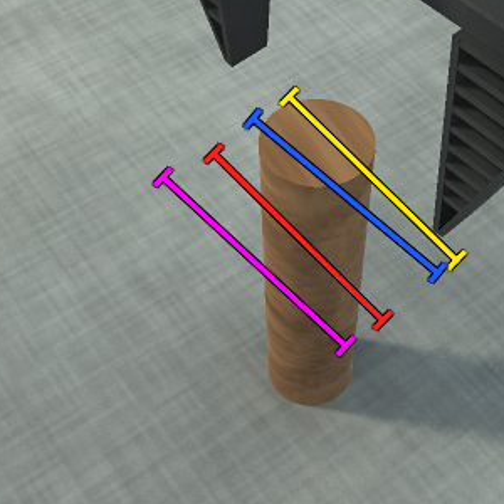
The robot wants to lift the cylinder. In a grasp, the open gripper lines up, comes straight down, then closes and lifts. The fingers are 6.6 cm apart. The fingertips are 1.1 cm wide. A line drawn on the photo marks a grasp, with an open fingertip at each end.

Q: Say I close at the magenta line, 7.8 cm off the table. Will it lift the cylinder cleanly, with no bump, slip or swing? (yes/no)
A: no
